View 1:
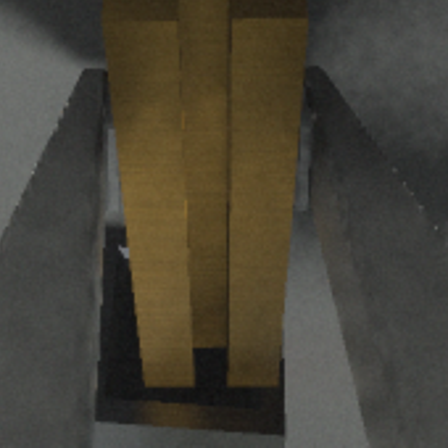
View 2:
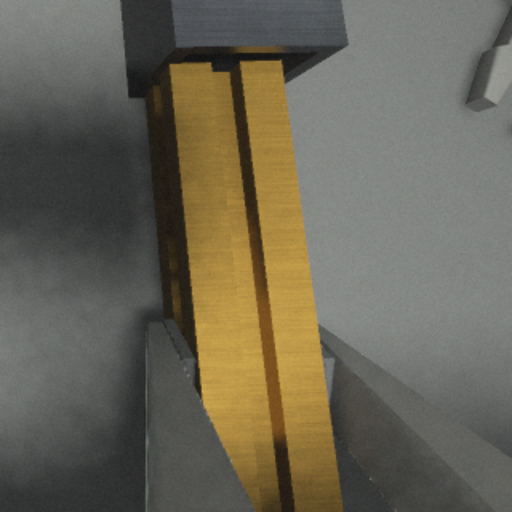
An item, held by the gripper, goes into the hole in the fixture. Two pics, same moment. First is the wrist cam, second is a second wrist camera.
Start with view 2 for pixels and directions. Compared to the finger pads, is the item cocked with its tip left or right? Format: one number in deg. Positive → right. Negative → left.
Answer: -2
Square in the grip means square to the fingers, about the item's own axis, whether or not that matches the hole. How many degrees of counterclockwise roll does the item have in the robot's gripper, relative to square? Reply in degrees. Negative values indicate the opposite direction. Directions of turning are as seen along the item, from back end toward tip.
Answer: -1
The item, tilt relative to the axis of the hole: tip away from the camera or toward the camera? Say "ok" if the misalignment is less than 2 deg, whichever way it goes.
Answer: ok
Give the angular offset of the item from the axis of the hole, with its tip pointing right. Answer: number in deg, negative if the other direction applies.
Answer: 0
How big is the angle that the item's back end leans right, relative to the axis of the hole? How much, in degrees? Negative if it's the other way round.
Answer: 0
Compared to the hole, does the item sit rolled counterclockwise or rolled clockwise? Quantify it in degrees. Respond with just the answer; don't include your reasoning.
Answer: counterclockwise, 4 deg
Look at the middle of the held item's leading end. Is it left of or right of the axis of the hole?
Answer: left
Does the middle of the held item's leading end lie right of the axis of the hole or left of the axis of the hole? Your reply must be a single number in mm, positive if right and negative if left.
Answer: -3.5
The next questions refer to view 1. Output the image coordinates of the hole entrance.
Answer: (185, 323)
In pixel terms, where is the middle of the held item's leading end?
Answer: (208, 318)
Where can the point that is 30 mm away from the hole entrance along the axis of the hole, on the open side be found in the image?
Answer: (180, 228)
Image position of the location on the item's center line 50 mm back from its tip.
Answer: (205, 143)
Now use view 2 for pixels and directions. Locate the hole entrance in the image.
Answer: (226, 74)
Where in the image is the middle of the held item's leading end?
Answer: (207, 79)
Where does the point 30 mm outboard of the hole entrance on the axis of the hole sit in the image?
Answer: (245, 231)
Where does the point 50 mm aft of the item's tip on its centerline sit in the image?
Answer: (238, 351)
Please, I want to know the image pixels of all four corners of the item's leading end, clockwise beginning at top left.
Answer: (169, 64), (281, 60), (240, 92), (144, 96)
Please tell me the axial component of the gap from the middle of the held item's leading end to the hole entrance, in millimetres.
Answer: 0.7 mm
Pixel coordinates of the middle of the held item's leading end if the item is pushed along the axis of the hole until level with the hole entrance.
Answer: (207, 76)
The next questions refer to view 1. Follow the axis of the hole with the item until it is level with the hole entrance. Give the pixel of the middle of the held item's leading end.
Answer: (208, 320)
